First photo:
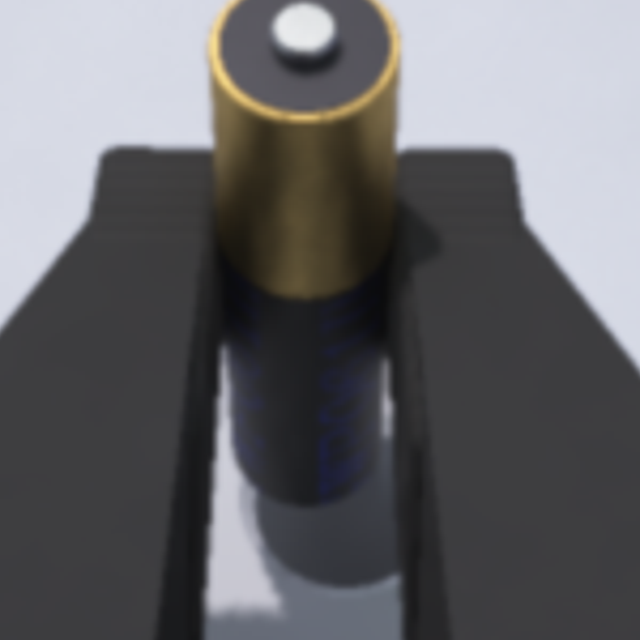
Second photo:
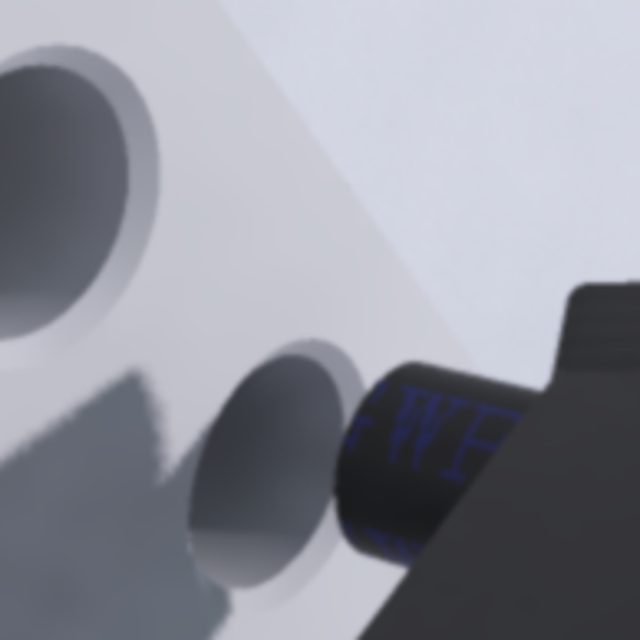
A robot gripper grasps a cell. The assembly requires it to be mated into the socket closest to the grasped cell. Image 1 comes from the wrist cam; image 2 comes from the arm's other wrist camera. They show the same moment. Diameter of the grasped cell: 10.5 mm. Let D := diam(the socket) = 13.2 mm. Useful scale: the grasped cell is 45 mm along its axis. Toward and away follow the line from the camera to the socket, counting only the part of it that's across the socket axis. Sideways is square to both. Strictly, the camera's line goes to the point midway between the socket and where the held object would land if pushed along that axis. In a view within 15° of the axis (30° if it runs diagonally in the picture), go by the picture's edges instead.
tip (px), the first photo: (306, 442)
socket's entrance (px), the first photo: (345, 499)
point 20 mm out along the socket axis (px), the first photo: (351, 350)
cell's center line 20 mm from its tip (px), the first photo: (305, 285)
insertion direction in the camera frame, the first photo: [0.01, 0.57, 0.82]
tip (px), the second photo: (392, 456)
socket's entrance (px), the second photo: (285, 474)
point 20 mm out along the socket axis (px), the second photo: (586, 560)
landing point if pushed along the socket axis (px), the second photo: (284, 427)
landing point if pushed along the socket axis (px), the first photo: (306, 495)

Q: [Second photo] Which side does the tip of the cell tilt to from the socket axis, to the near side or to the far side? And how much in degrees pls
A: far side, 1 deg

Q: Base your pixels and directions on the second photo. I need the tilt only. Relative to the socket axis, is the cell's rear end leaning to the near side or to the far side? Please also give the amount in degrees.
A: near side, 1 deg

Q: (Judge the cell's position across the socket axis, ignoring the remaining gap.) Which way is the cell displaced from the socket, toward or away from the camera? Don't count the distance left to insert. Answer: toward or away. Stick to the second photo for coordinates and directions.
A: toward

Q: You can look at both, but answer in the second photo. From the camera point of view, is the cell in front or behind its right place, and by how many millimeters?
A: In front, 1 mm
